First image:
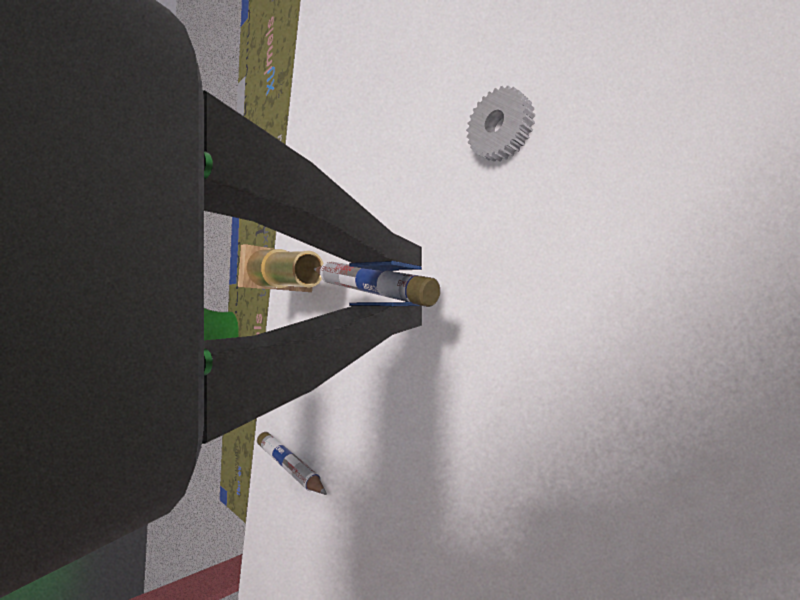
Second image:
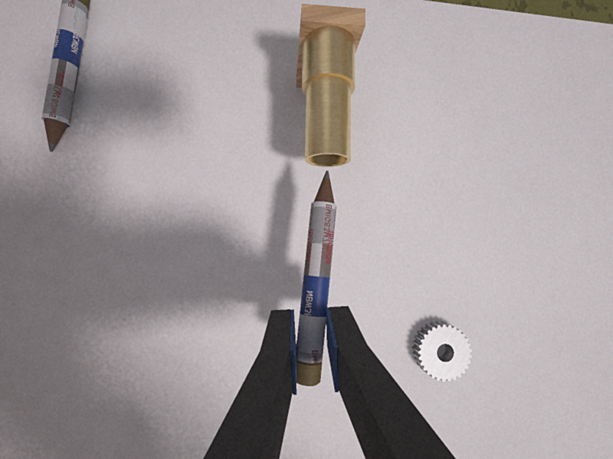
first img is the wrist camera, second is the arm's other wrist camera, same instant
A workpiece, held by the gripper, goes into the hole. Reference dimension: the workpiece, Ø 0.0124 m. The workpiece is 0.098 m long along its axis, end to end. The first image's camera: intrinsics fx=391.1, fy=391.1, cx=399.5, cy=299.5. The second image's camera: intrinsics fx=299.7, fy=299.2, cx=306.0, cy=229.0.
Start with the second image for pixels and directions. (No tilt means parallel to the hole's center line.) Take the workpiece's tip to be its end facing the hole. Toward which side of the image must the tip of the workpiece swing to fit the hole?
Left
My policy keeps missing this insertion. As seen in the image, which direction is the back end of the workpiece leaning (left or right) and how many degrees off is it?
Left, 4.9 degrees
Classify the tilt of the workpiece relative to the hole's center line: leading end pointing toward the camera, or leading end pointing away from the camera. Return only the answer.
Away
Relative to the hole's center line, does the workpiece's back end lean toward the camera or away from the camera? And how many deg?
Toward, 3.6°
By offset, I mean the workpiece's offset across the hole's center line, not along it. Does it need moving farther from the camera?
No.
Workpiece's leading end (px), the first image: [315, 269]
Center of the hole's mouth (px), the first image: [309, 269]
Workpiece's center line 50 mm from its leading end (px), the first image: [364, 279]
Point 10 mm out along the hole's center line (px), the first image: [318, 269]
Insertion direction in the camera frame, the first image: [-0.70, -0.07, 0.71]
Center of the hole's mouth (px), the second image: [327, 160]
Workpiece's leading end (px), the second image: [327, 171]
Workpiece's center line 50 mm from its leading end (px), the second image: [317, 274]
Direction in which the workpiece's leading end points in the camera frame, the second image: [0.10, -0.99, 0.13]
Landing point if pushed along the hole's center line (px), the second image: [327, 161]
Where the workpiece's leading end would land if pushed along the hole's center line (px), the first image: [311, 269]
